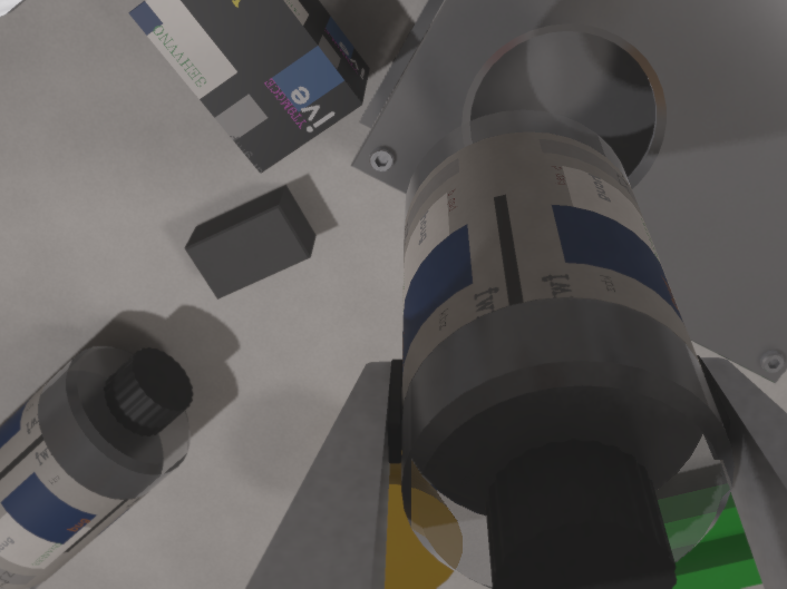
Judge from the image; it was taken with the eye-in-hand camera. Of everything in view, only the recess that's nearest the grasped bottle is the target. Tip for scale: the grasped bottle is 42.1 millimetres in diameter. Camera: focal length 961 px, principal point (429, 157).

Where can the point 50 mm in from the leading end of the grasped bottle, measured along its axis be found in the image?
(549, 391)
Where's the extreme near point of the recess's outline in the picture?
(538, 37)
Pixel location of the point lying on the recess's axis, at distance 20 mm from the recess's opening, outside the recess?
(576, 154)
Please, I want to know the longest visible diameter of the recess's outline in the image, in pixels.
189 px
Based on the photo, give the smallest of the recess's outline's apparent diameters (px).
174 px
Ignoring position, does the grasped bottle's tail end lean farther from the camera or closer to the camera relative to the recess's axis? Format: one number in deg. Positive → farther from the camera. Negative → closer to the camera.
8
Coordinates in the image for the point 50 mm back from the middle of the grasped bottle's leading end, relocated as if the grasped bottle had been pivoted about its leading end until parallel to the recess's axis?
(547, 350)
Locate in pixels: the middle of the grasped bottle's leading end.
(516, 205)
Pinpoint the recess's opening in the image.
(564, 124)
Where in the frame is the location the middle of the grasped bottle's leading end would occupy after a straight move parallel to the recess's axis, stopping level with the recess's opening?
(499, 124)
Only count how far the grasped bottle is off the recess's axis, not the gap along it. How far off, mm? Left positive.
14 mm
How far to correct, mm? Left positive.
-14 mm
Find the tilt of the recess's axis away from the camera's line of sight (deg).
21 deg
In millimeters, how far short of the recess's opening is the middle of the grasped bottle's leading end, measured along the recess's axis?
46 mm
